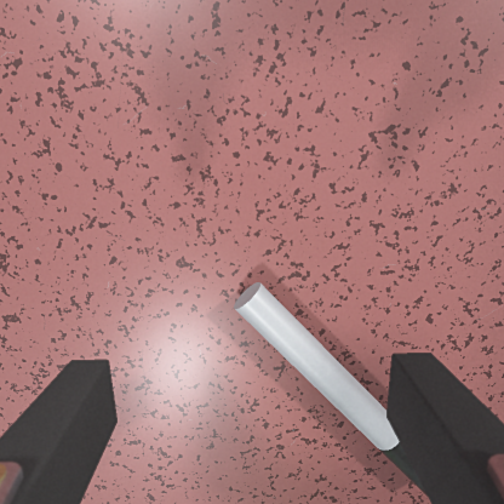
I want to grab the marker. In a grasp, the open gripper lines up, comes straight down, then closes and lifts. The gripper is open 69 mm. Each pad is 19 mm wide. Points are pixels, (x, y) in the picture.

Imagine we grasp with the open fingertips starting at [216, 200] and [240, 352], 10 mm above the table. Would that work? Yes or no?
No
